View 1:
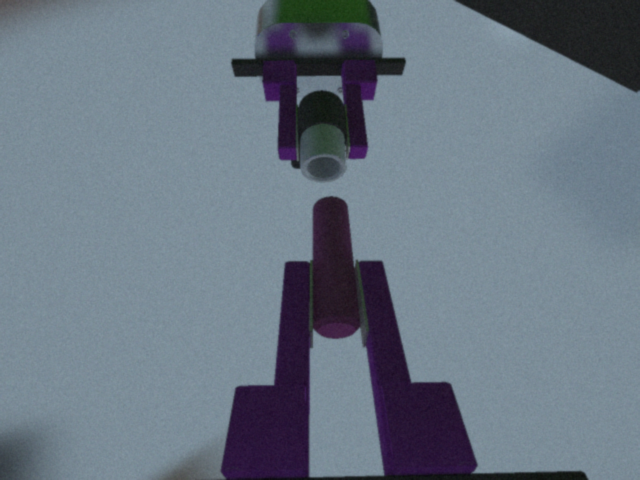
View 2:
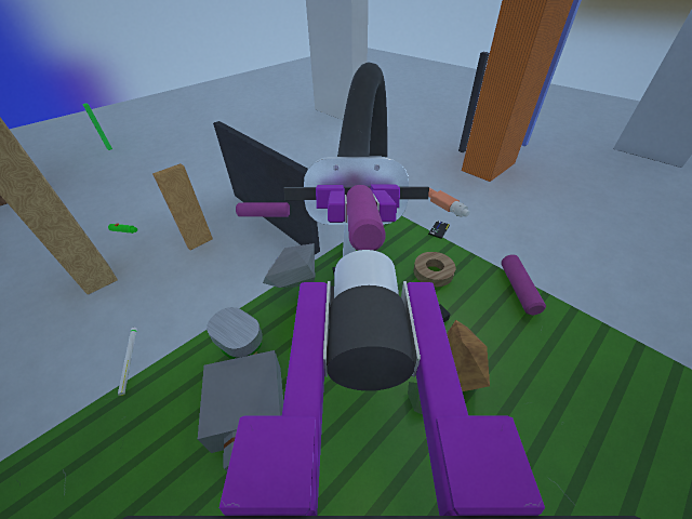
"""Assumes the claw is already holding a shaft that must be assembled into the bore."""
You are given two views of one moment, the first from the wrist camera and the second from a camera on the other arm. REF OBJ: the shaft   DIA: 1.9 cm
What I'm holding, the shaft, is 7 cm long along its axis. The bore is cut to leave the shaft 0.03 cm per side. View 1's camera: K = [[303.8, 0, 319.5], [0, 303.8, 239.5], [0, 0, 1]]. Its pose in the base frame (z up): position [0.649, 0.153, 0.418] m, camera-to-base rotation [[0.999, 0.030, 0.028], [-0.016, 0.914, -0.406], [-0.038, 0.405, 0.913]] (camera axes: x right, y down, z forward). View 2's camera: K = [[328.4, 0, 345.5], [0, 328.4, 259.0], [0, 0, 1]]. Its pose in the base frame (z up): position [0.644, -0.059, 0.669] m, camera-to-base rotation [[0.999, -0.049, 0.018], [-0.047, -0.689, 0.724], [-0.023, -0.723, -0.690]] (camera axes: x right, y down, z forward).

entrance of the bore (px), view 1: x=323, y=169
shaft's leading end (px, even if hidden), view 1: x=330, y=206
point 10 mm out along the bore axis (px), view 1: x=324, y=183
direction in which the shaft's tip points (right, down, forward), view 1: [-0.01, -0.77, 0.64]
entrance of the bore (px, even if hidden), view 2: x=364, y=271
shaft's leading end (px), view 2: x=367, y=237
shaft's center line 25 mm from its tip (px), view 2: x=364, y=220
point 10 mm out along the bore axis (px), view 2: x=363, y=256
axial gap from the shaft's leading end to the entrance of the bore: 26 mm
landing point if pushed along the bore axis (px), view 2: x=370, y=274
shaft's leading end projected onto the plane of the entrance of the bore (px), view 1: x=328, y=167
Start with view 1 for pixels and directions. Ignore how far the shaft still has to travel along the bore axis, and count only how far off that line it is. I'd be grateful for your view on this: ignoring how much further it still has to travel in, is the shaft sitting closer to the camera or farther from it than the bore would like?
closer
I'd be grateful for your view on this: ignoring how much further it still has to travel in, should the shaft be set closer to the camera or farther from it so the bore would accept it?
farther
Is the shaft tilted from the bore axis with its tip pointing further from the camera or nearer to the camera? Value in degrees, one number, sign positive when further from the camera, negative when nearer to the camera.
15
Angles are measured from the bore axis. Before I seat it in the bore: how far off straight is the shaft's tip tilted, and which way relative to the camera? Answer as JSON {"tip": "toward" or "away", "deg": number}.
{"tip": "away", "deg": 15}
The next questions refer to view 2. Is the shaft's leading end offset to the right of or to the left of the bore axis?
right
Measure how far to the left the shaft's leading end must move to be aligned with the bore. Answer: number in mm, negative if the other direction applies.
2
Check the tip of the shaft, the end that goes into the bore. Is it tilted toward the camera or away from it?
Toward the camera
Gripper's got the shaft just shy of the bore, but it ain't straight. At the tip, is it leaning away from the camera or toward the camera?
Toward
